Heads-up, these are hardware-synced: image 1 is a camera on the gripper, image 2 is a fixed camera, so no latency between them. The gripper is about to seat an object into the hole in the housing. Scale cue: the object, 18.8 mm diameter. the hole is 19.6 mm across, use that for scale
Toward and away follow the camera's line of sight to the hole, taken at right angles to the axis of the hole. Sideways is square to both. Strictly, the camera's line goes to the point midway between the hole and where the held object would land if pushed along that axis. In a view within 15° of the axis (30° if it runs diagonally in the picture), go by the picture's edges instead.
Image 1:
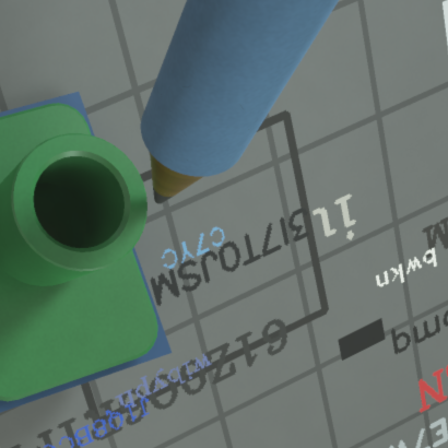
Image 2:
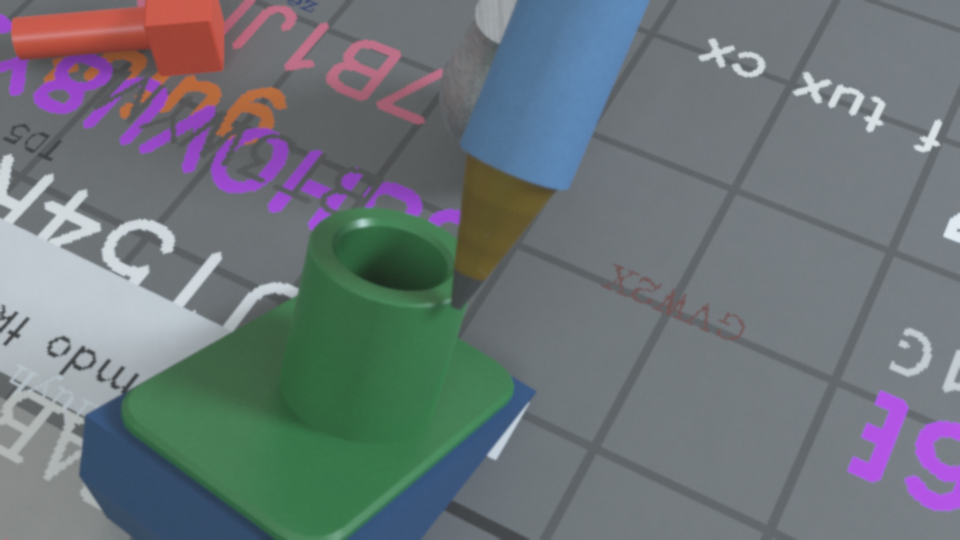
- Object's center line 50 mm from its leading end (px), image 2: (575, 19)
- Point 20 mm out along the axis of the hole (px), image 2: (419, 153)

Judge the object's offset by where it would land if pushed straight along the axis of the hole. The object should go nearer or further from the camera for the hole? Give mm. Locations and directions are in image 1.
Nearer, 14.8 mm.
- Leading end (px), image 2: (455, 307)
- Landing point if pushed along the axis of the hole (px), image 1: (158, 200)
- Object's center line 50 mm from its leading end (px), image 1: (237, 42)
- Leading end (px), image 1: (158, 200)
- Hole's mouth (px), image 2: (393, 253)
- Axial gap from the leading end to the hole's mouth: 0.5 mm
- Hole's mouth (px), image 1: (80, 200)
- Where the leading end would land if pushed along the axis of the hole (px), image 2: (455, 309)

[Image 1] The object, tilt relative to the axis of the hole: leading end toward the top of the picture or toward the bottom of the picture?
Down
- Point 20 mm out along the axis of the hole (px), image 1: (114, 178)
